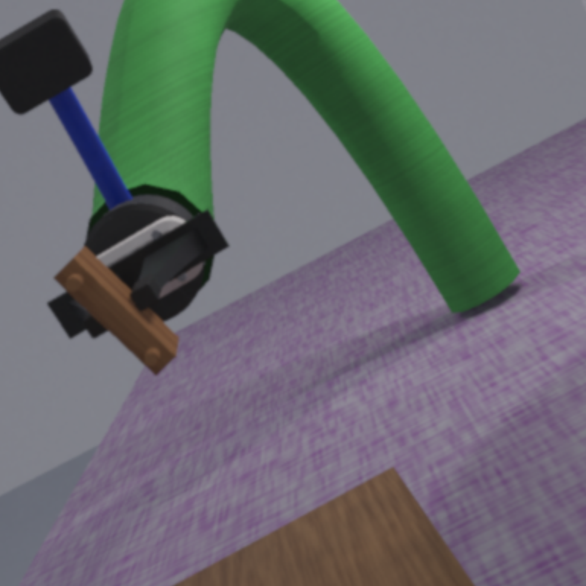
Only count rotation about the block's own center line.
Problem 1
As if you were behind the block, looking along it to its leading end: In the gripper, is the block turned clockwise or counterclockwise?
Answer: clockwise
